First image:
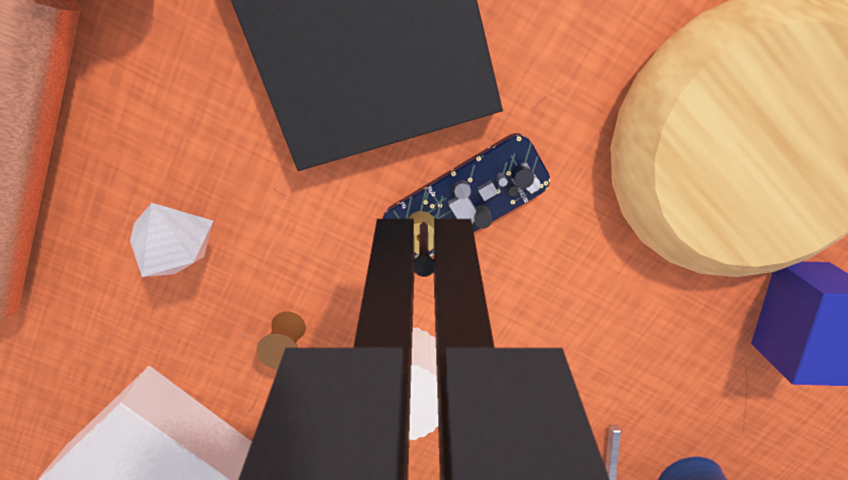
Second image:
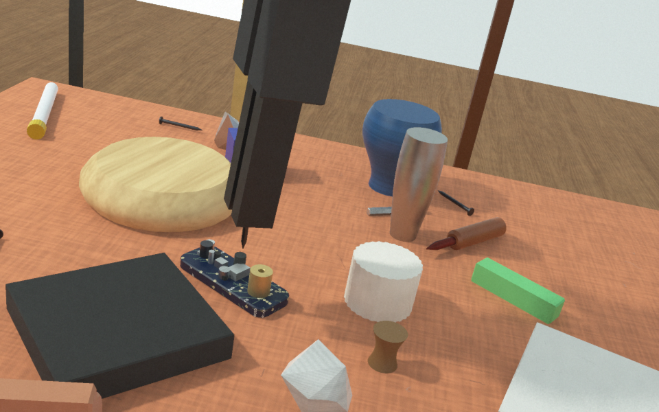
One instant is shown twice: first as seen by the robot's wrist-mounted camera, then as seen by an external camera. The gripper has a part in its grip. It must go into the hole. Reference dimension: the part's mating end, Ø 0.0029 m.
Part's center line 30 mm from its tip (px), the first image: (423, 258)
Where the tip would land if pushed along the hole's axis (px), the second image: (240, 270)
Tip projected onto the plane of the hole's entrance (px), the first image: (423, 209)
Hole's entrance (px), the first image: (421, 238)
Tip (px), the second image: (242, 248)
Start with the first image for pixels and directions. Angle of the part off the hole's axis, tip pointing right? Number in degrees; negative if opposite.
0
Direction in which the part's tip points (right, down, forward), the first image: [0.00, -0.38, 0.93]
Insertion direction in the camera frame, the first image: [0.00, -0.38, 0.93]
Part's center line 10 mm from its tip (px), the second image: (245, 231)
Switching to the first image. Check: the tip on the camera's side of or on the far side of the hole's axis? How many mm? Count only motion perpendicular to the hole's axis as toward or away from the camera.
Camera's side, 11.2 mm
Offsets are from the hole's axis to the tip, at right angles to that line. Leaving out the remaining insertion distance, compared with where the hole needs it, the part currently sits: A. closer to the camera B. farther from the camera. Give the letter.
A
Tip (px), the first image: (423, 222)
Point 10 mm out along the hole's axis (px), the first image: (421, 249)
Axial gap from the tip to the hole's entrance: 13.2 mm
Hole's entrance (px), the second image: (261, 270)
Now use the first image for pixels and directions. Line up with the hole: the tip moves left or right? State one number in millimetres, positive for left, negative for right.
0.9
